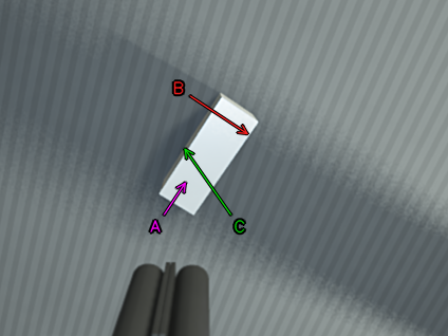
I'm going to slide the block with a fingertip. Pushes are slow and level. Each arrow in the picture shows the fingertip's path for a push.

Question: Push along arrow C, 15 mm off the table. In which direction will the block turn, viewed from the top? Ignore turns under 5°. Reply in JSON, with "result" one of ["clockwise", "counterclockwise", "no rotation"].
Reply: {"result": "clockwise"}
